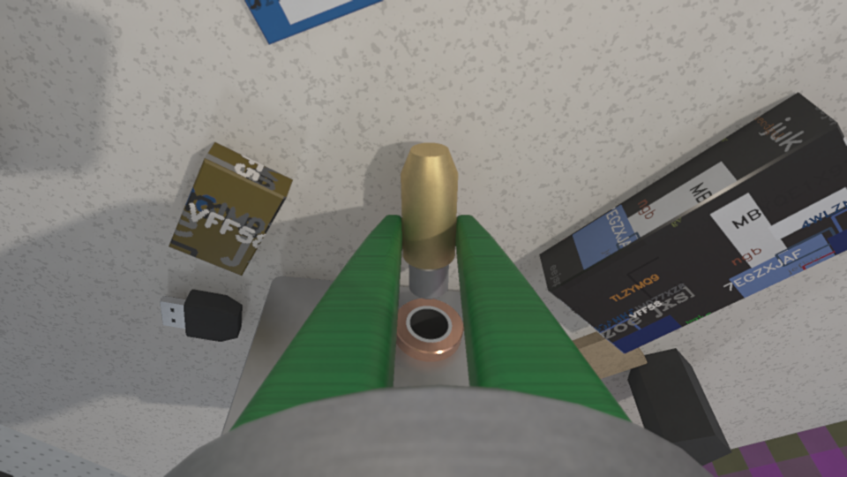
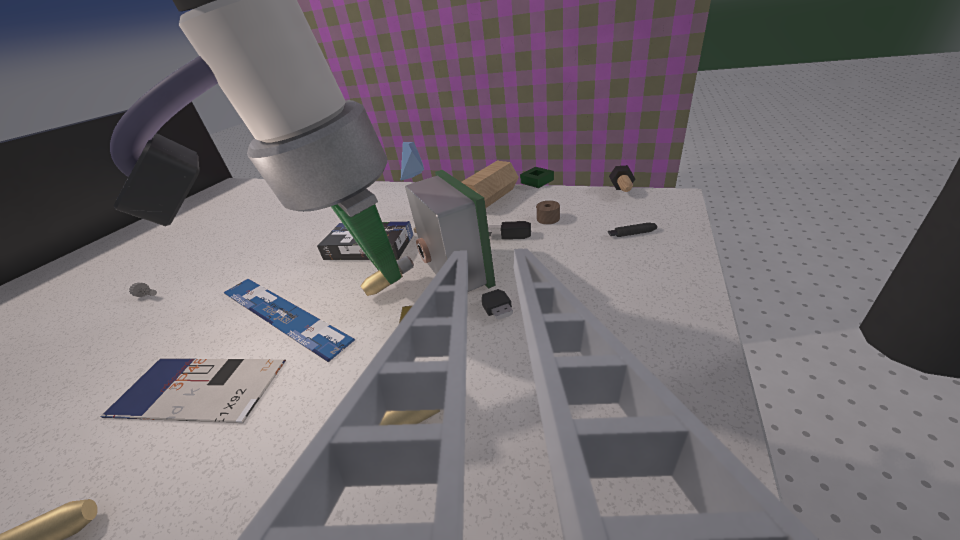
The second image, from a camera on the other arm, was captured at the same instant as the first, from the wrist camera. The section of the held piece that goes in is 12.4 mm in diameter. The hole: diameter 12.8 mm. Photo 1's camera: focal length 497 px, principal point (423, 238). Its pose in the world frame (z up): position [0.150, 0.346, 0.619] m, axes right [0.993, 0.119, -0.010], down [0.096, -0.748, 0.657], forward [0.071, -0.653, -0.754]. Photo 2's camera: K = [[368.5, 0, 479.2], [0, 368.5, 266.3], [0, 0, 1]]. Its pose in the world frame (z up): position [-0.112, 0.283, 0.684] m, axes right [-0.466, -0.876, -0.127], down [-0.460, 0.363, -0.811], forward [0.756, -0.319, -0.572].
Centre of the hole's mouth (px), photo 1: (429, 323)
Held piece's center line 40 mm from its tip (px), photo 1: (429, 175)
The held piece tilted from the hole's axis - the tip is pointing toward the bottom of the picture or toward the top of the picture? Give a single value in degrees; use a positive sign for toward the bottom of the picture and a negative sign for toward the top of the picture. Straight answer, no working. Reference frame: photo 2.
-12
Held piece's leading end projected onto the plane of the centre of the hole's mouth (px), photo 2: (422, 256)
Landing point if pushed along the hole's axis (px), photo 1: (424, 313)
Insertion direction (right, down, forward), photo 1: [-0.12, 0.75, 0.65]
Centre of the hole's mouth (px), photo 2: (421, 251)
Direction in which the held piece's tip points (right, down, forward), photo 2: [0.78, -0.54, 0.31]
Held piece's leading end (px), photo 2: (411, 260)
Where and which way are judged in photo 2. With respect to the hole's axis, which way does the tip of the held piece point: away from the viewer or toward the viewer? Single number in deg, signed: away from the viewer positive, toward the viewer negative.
1
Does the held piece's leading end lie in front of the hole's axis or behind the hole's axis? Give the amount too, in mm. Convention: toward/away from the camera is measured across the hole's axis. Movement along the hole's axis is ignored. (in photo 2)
Behind, 0.8 mm
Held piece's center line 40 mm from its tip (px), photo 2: (371, 285)
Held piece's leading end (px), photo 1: (428, 290)
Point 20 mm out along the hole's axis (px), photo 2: (399, 259)
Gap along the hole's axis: 11.0 mm
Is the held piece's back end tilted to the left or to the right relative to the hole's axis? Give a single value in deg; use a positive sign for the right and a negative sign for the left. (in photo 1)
-8
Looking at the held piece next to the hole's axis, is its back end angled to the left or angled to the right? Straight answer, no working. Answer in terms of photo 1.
Left
